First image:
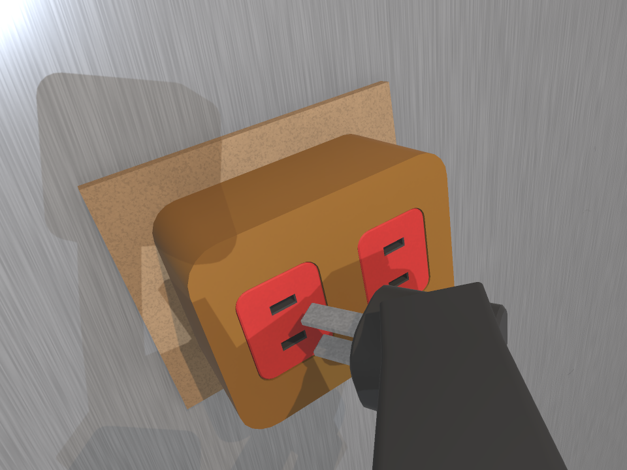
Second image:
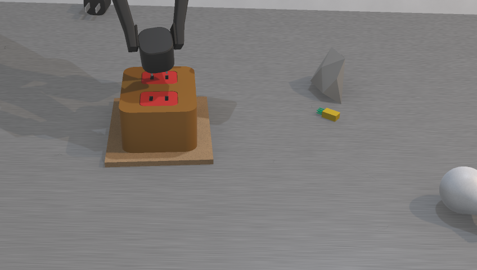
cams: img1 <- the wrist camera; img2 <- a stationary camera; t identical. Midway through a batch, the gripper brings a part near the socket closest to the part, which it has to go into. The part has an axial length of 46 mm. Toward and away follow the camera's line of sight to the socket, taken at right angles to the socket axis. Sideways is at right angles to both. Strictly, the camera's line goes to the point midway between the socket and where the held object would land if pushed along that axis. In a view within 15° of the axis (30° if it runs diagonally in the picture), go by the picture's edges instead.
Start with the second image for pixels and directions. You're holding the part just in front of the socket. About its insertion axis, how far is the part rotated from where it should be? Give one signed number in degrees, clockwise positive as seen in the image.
-8°
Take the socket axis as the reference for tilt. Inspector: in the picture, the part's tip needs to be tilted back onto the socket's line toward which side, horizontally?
Left
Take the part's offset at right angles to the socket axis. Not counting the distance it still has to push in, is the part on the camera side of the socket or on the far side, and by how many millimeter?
On the camera side, 3.5 mm.
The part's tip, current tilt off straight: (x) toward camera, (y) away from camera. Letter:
y
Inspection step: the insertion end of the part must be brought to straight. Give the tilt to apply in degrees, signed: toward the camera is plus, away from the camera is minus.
30°
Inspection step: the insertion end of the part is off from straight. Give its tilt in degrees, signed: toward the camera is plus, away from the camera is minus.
-30°
